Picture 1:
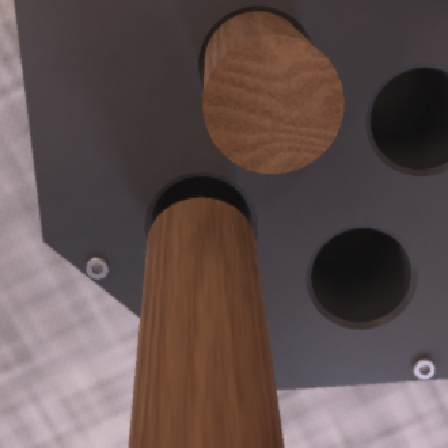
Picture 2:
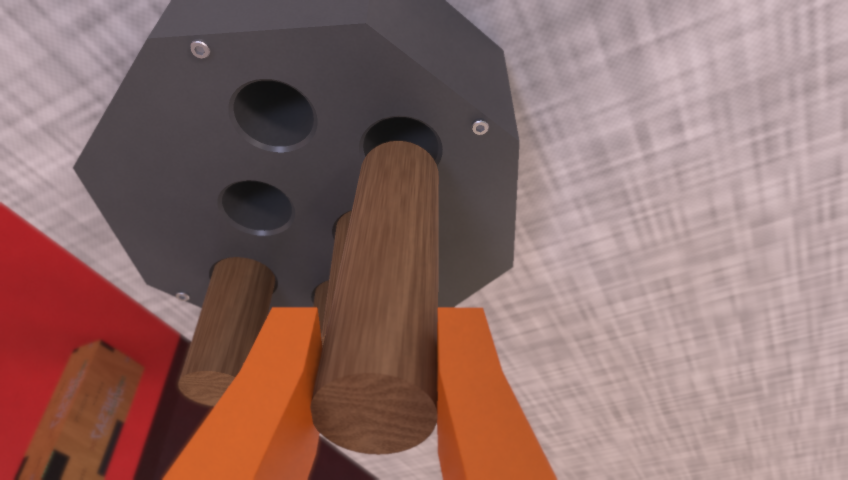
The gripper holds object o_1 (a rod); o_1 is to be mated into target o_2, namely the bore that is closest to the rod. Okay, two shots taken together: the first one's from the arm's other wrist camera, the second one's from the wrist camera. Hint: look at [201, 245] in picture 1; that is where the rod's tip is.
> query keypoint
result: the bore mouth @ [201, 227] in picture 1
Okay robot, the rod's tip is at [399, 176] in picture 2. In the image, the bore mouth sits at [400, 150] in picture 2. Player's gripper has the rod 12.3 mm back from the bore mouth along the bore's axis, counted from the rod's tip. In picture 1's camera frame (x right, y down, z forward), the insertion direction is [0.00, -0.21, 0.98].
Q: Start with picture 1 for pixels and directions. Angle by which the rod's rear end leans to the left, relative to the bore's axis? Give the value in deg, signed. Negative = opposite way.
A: -2
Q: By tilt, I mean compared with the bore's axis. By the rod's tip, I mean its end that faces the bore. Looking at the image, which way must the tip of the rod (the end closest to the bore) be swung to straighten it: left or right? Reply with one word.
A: right
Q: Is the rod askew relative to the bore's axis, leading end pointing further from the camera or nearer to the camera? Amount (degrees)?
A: Nearer, 10°
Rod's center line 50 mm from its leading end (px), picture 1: [205, 406]
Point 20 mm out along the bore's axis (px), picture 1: [200, 258]
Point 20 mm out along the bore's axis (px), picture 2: [398, 193]
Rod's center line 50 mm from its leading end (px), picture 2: [387, 284]
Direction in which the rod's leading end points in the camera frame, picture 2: [0.02, -0.59, 0.81]
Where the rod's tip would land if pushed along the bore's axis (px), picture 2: [400, 150]
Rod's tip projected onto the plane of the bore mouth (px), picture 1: [201, 227]
